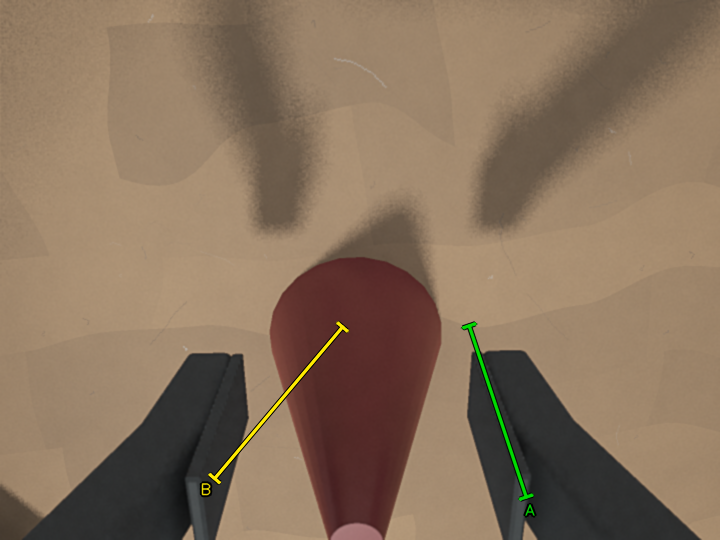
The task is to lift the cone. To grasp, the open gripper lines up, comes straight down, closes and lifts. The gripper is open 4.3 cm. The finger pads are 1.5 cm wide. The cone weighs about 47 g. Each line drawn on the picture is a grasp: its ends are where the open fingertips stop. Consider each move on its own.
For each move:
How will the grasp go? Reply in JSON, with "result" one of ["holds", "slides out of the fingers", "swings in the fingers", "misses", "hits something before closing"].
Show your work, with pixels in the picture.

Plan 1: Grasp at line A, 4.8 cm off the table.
Open fingertips: (469, 325) and (526, 497)
Way in: clear.
Between the pads: nothing. They close 1.1 cm to the side of it.
Answer: {"result": "misses"}

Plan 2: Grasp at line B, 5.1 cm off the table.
Open fingertips: (214, 478) and (342, 327)
Way in: clear.
Between the pads: nothing. They close 0.2 cm to the side of it.
Answer: {"result": "misses"}
